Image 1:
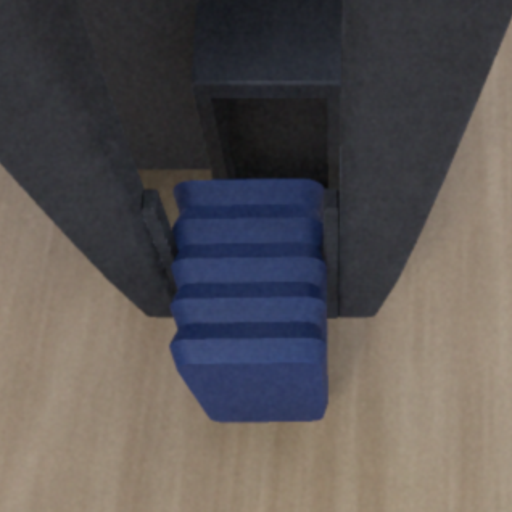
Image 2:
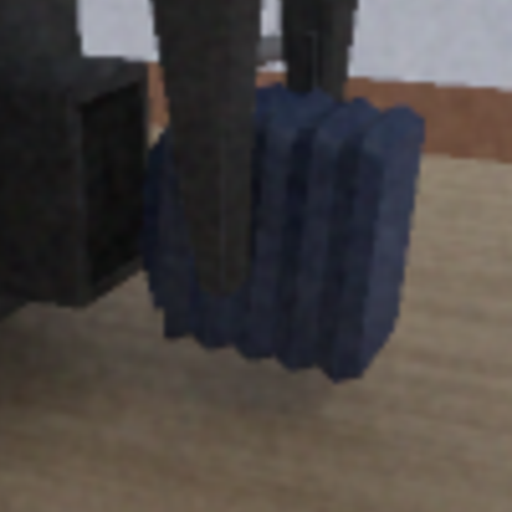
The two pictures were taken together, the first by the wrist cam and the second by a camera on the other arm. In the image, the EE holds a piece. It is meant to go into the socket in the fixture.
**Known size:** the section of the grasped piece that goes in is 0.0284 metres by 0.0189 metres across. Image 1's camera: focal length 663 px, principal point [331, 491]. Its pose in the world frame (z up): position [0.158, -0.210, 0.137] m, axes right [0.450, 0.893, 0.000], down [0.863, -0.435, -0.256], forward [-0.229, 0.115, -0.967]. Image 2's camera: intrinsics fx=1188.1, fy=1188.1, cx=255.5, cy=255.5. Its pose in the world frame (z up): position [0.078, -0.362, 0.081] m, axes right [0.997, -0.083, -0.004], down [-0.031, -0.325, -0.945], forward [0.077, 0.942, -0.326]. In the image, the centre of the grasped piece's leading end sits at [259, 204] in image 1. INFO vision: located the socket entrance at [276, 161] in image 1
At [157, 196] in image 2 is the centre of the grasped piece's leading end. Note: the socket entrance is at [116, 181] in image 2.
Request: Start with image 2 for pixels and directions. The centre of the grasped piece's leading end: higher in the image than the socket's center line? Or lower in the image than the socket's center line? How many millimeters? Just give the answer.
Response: lower, 2 mm
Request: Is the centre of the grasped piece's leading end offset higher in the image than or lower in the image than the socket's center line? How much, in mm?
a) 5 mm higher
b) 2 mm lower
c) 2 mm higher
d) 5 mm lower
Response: b
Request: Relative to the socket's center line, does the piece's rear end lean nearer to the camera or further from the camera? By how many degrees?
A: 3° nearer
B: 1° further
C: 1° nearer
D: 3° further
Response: D
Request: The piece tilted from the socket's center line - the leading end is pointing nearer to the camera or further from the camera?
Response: nearer
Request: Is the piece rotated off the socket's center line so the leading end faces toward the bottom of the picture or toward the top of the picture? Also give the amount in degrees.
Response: up, 5°
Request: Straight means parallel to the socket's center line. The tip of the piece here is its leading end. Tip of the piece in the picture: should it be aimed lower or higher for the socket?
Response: lower
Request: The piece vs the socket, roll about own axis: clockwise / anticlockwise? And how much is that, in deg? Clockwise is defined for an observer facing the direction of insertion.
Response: 0°
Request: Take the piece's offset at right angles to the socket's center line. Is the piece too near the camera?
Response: Yes
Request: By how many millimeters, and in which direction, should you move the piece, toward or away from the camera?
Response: 3 mm away from the camera
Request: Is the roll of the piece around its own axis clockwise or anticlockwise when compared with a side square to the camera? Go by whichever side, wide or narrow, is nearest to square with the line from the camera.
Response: anticlockwise
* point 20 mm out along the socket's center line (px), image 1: [273, 253]
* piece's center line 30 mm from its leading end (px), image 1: [259, 356]
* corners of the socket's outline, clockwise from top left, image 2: [80, 102], [141, 79], [147, 250], [89, 288]
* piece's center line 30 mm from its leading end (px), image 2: [343, 236]
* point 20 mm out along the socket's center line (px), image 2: [232, 194]
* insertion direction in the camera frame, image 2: [-0.93, -0.12, 0.36]
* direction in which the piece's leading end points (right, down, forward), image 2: [-0.93, -0.21, 0.31]
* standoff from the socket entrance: 9 mm
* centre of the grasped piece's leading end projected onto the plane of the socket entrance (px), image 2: [107, 191]
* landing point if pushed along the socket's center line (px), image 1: [260, 164]
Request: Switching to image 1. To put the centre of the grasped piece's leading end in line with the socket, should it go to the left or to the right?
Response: right
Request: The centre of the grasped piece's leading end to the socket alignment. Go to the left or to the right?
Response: right
